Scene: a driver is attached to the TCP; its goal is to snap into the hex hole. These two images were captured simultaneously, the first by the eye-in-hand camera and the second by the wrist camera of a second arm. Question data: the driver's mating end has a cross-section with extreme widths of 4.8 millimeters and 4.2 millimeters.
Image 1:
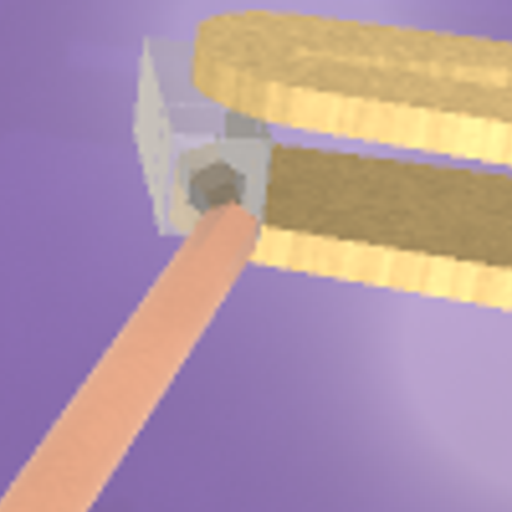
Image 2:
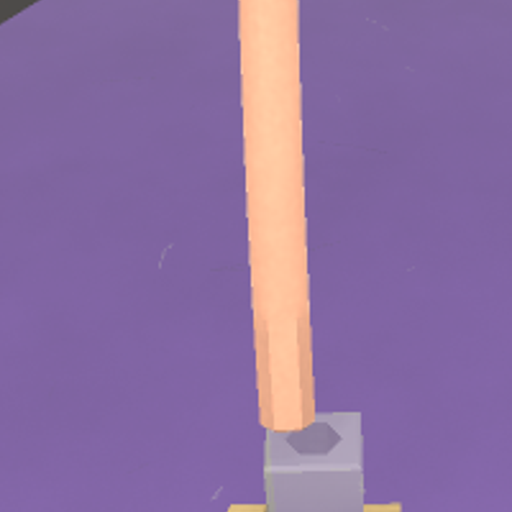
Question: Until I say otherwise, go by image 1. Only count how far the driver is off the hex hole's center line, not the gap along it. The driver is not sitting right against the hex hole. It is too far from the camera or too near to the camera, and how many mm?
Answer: Too far from the camera, by 2 mm.
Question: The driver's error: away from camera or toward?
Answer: Away from the camera.
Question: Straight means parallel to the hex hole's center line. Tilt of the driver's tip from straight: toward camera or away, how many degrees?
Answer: Away, 8°
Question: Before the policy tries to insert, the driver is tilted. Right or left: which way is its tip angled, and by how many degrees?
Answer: Right, 20 degrees
